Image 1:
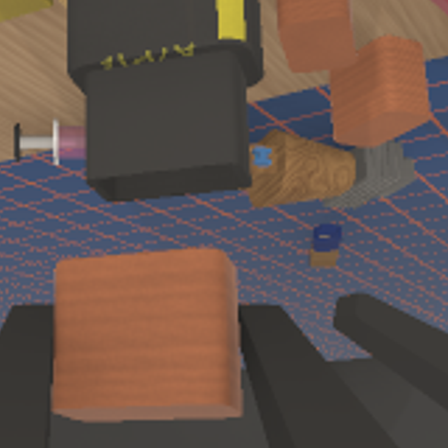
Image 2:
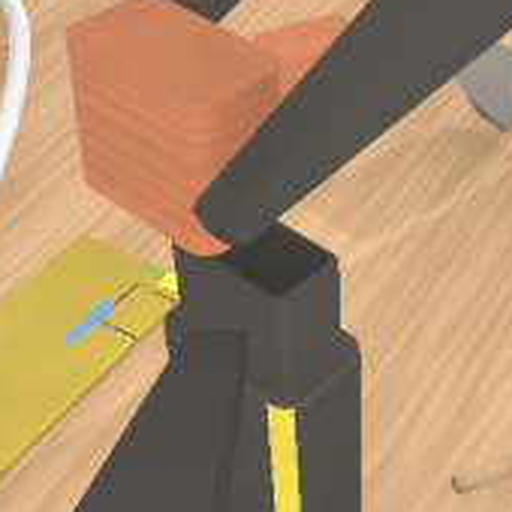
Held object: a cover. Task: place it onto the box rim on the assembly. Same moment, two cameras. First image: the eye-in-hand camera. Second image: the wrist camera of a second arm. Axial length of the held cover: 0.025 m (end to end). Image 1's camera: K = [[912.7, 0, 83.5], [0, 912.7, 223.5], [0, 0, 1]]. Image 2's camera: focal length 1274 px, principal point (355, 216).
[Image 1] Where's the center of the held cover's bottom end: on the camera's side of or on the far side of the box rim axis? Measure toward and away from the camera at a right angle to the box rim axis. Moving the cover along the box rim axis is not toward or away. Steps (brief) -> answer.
Image 1: leading end at (146, 266), box rim at (169, 184)
Image 2: leading end at (181, 193), box rim at (253, 246)
Let g be the gap along the axis, d the offset away from image 1's camera, and s the offset to the right in image 1
s ≈ -4.3 mm
In image 1 it looks 14.4 mm out along the axis: 0.95 g + 0.32 d = 14.4
In image 2 it looks -10.2 mm across the axis (right is positive): -0.89 d + 0.46 s = -10.2
Solving: g = 12.0 mm, d = 9.2 mm
So: far side
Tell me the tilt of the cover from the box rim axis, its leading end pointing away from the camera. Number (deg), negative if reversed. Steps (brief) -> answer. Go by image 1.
If it were straight, the cover would be seen about 77° from end-on
It's seen about 74° from end-on
Its rear end leans 77 - 74 = 3° towards the camera, so its leading end points away from the camera
So: 3
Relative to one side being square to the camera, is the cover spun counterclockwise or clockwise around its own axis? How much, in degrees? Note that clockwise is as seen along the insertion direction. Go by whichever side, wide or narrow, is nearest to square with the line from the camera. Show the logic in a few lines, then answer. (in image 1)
Across its leading end, its midline runs from (66, 273) to (231, 259)
Square to the camera, that would run from (61, 267) to (232, 266)
So it's rolled about 15° counterclockwise
So: 15 degrees counterclockwise
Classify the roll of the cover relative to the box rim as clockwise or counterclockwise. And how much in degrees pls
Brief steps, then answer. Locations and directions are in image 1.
Across its leading end, its midline runs from (66, 273) to (231, 259)
Matched to the box rim, that would run from (66, 273) to (230, 259)
So it's rolled about 0°
So: 0 degrees
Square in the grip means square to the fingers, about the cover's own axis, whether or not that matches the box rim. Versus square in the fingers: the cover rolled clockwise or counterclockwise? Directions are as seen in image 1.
counterclockwise
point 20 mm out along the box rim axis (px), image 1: (172, 300)
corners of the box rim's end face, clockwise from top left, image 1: (82, 179), (239, 161), (253, 187), (108, 203)
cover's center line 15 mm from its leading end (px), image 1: (147, 351)
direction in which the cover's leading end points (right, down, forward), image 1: [0.01, -0.95, 0.32]
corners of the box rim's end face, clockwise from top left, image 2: (164, 232), (227, 190), (345, 259), (282, 307)
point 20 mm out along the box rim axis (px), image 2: (245, 144)
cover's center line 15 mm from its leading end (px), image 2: (175, 110)
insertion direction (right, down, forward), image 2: [0.01, 0.77, 0.64]
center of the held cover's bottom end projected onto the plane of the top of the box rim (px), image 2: (188, 253)
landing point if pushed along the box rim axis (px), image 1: (145, 201)
